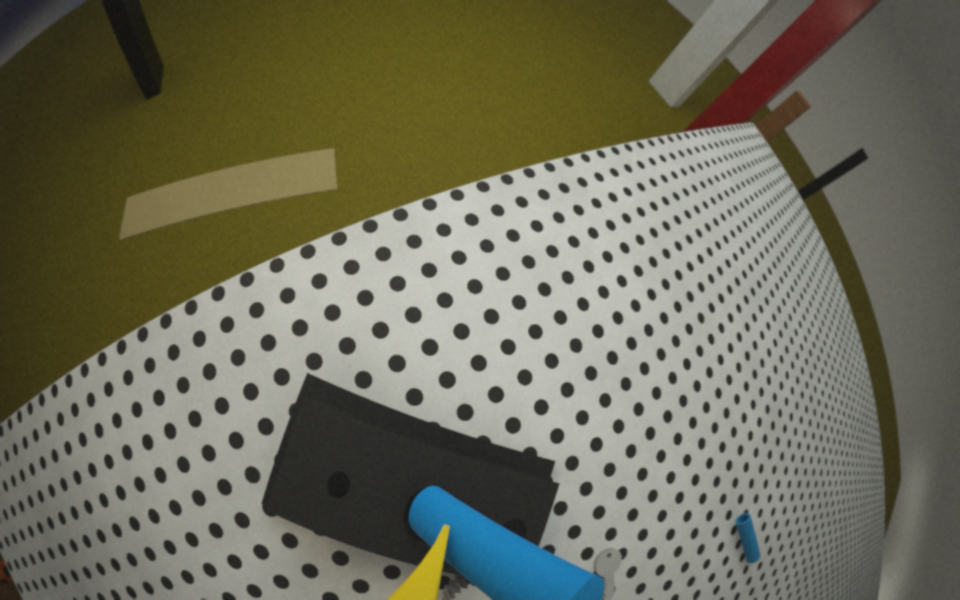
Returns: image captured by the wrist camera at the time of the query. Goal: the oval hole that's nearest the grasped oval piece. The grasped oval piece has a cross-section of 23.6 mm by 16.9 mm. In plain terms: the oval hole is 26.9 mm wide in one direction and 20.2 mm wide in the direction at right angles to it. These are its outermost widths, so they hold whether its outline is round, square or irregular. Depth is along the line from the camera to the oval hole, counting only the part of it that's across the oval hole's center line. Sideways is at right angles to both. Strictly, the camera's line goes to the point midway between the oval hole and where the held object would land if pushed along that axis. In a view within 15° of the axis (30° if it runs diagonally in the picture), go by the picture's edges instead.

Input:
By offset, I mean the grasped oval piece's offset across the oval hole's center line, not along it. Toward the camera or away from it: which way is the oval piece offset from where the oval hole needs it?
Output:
Toward

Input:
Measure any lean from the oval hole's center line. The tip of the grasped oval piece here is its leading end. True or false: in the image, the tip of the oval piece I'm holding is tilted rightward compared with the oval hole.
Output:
False

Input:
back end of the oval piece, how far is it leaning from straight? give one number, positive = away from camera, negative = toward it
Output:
+15°

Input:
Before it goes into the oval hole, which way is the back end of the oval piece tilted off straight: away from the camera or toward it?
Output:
The back end is tilted 15° away from the camera.
